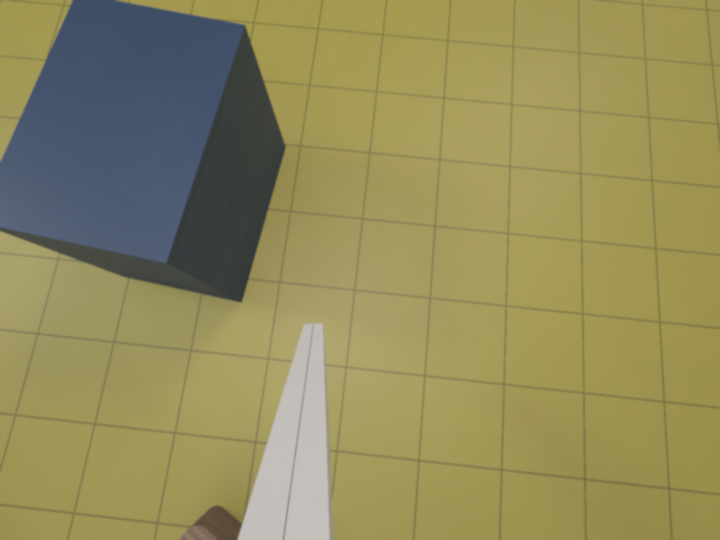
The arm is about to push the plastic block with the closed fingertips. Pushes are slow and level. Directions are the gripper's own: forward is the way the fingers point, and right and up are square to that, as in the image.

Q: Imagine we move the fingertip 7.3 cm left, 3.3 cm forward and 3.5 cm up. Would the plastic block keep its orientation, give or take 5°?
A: No.

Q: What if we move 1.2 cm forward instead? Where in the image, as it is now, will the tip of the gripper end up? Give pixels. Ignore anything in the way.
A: (317, 312)

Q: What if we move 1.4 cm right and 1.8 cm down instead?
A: (362, 377)

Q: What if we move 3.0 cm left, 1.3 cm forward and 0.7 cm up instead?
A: (223, 295)
